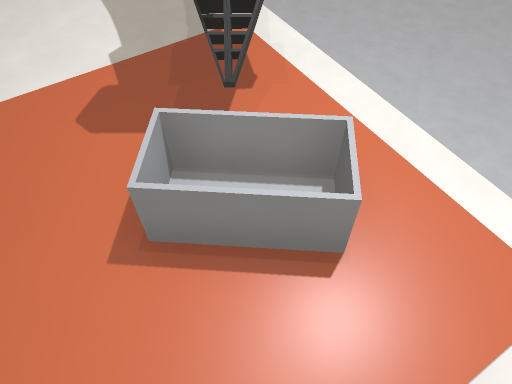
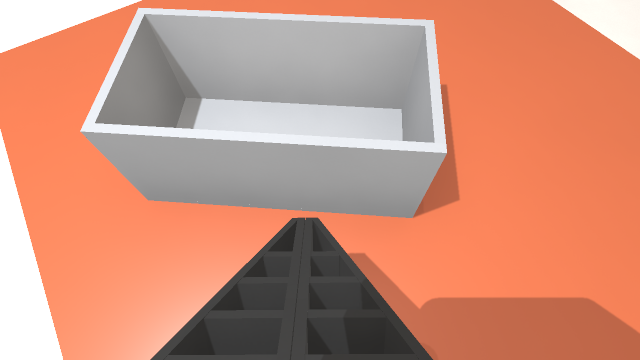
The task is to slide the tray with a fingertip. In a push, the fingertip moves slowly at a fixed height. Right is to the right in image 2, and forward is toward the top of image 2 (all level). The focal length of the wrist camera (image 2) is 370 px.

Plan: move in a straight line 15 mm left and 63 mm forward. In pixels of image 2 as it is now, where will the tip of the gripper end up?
(271, 91)

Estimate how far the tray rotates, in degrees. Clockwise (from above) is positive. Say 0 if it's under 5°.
0

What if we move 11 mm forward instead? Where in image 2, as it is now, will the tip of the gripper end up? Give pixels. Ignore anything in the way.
(306, 210)

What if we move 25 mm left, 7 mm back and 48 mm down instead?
(252, 294)

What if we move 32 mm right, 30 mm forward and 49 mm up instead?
(430, 55)

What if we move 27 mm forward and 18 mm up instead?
(304, 140)

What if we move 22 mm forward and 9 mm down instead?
(308, 191)

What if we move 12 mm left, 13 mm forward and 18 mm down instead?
(277, 223)

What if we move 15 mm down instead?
(307, 255)
